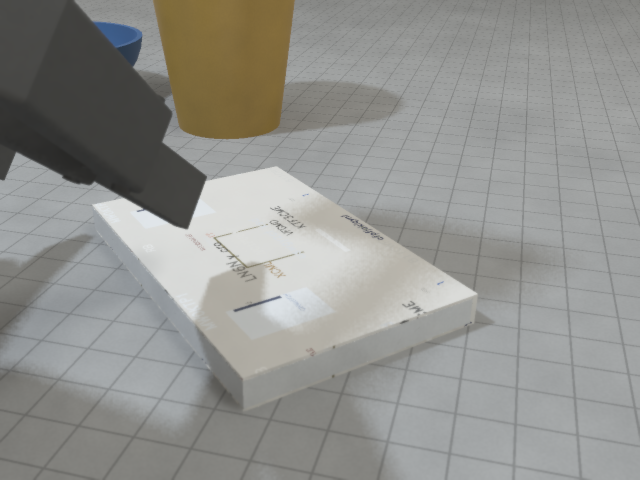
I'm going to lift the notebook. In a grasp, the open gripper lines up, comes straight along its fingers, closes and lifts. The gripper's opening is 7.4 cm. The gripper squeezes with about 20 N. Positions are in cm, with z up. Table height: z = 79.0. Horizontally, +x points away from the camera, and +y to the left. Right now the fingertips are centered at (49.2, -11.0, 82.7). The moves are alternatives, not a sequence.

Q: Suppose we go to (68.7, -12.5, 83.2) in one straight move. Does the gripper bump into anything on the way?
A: Yes

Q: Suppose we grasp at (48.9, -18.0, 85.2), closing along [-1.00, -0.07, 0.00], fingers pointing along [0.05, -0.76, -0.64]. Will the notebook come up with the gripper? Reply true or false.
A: false

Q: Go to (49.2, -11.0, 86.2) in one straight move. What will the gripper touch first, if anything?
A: Nothing

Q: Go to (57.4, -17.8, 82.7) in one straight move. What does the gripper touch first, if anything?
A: Nothing

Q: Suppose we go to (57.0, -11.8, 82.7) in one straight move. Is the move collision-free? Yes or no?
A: Yes
